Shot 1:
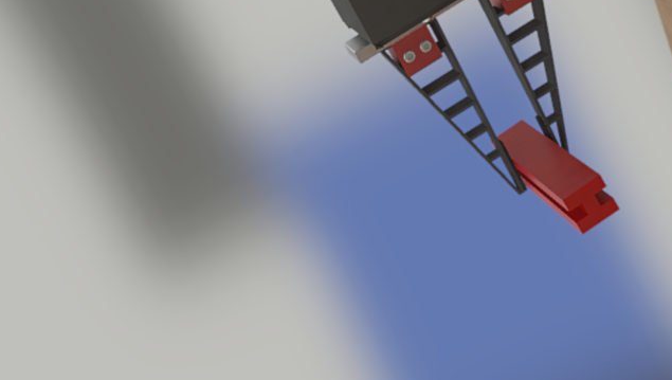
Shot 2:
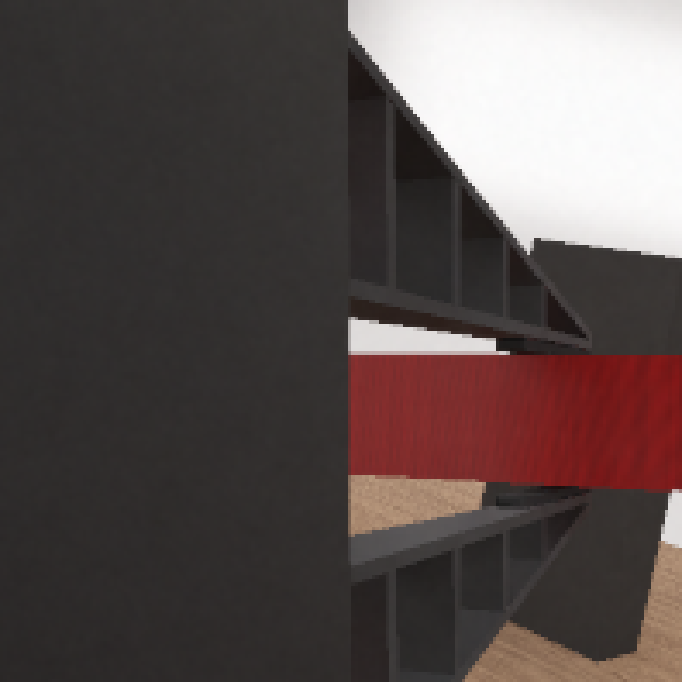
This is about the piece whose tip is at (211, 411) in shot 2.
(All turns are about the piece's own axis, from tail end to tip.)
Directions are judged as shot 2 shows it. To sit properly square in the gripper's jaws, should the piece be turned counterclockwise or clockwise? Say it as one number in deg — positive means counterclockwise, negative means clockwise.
3
